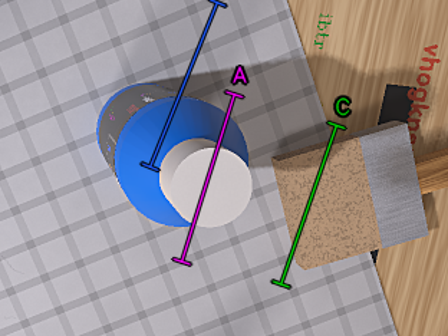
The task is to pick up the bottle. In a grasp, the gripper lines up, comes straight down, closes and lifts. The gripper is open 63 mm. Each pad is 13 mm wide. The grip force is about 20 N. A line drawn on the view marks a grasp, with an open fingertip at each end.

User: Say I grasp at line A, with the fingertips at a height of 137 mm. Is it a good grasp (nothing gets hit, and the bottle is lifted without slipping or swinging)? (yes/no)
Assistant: yes
